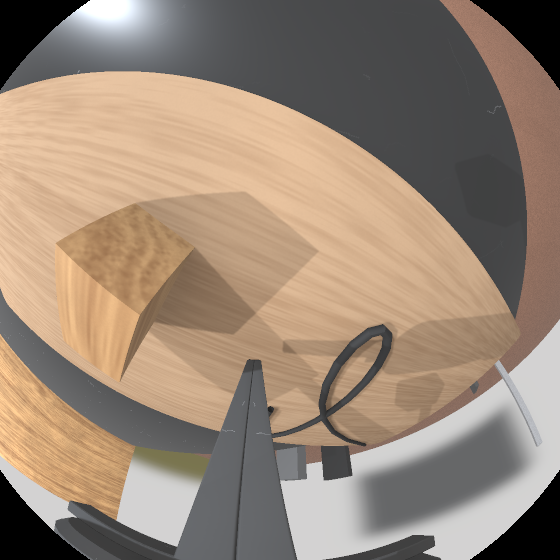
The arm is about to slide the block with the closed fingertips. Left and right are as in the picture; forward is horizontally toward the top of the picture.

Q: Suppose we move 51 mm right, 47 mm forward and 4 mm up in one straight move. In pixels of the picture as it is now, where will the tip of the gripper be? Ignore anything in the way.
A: (382, 294)

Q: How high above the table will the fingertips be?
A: 19 mm

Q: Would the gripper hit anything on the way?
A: No
